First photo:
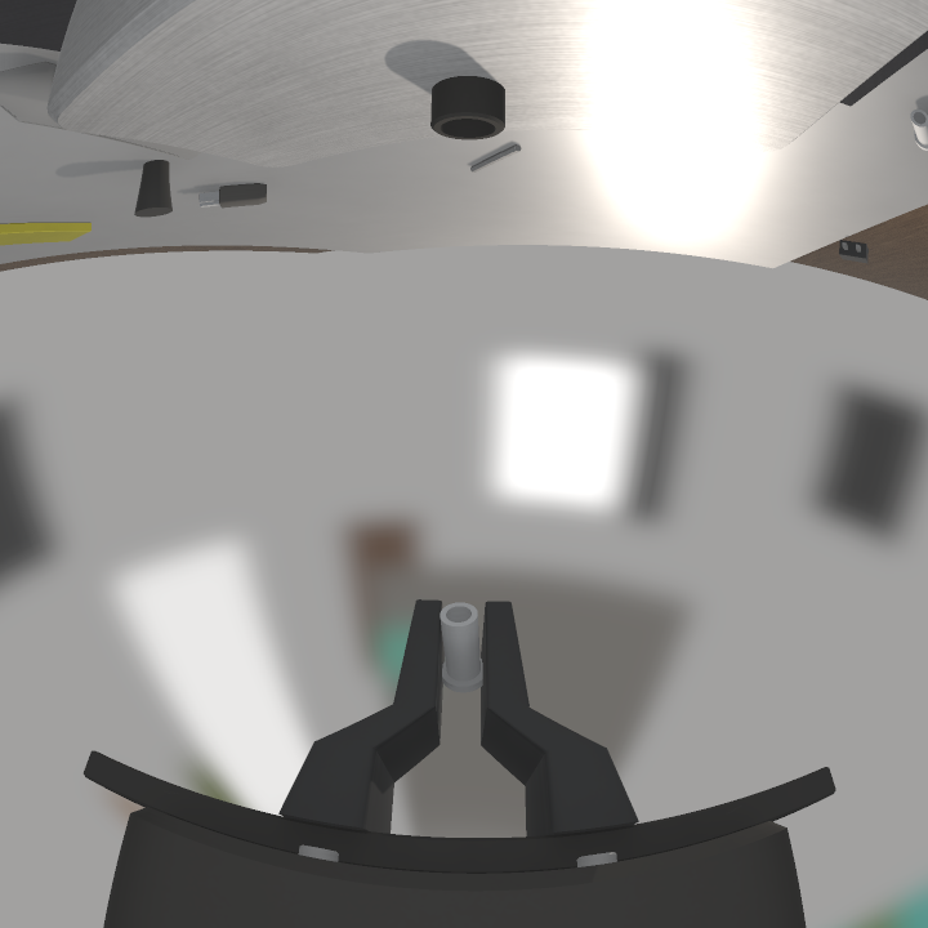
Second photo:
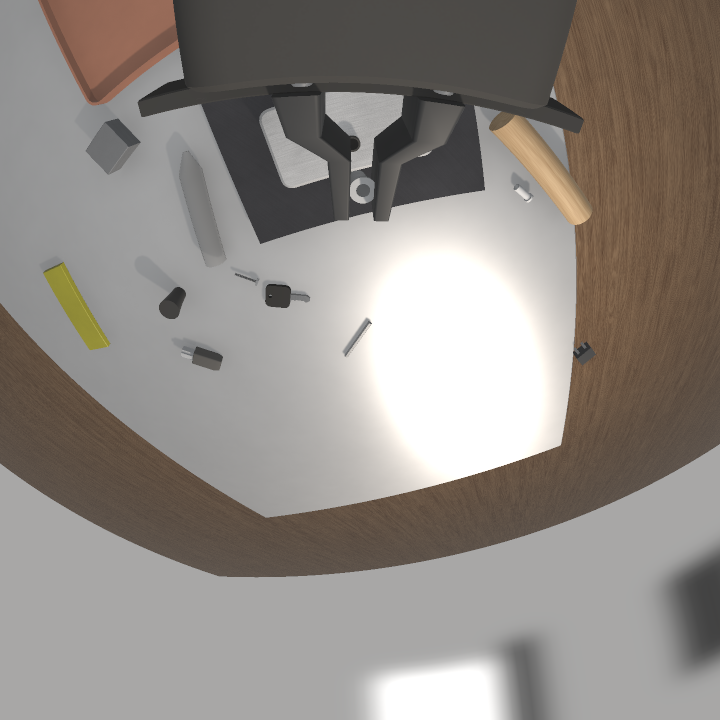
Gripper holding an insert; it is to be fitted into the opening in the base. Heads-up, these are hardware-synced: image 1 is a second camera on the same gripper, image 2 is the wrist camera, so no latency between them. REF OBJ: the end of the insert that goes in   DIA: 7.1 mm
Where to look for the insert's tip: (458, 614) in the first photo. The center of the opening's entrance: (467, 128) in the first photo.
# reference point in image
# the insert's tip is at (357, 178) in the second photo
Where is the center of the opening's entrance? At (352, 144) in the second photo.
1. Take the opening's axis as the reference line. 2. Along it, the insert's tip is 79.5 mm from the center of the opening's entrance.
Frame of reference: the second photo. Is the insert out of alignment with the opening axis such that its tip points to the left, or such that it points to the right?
Left

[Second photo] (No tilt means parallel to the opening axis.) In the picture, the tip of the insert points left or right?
left

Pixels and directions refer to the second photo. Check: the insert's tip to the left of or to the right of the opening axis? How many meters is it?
0.0003 m left

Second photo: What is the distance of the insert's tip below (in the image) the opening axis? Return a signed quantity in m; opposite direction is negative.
+0.0033

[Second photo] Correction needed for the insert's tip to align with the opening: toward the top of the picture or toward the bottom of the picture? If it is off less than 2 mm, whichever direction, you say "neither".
Up

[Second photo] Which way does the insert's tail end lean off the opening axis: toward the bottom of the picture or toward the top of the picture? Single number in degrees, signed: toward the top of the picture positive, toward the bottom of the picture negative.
0
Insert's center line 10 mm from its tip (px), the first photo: (462, 651)
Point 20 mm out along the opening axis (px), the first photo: (465, 265)
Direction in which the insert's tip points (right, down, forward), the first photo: [-0.06, -0.93, -0.36]
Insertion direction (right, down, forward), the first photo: [0.02, -0.93, -0.36]
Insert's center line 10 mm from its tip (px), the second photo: (360, 185)
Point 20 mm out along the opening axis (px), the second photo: (353, 149)
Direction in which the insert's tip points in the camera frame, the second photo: [-0.12, -0.69, 0.71]
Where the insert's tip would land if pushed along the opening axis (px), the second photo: (351, 149)
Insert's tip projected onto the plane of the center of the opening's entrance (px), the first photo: (466, 136)
